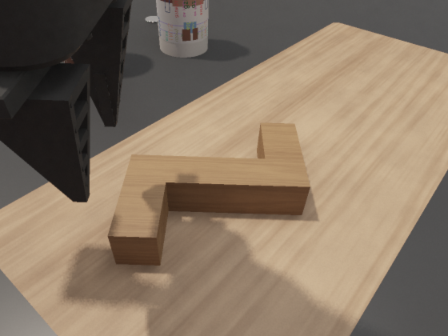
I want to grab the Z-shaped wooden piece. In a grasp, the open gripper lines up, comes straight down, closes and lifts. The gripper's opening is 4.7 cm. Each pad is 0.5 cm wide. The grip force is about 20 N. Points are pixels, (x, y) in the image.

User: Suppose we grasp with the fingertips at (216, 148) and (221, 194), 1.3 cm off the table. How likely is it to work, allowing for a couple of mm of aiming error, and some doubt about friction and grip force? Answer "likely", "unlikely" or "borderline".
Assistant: unlikely
